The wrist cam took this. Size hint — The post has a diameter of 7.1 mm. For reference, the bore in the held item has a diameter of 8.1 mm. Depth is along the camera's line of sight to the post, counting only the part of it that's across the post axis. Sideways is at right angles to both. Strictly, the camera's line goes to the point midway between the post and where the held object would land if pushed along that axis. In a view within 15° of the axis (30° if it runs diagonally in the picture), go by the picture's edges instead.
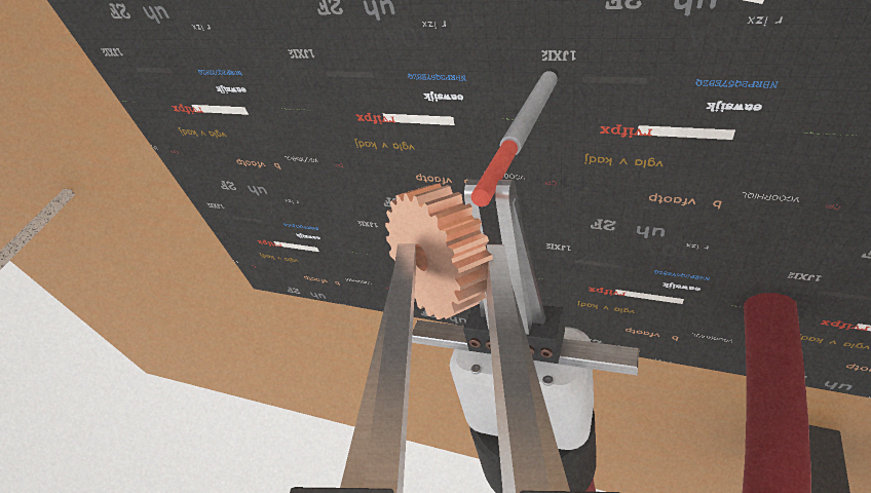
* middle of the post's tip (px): (479, 199)
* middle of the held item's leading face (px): (451, 245)
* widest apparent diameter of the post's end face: 15 px
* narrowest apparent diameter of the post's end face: 12 px
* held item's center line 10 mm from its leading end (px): (423, 255)
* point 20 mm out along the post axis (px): (462, 229)
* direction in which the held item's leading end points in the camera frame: [0.82, -0.30, 0.49]
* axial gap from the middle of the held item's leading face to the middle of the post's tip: 35.7 mm
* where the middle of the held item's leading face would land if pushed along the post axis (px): (485, 187)

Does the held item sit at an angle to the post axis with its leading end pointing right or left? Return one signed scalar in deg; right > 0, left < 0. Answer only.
+33

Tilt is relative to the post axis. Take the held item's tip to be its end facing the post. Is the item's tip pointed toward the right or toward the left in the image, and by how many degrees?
Toward the right, 33°

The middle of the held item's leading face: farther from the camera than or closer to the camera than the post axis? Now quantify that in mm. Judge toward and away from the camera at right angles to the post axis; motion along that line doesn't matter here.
closer, 5.3 mm

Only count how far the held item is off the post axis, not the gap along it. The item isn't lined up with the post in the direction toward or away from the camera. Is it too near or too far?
Too near
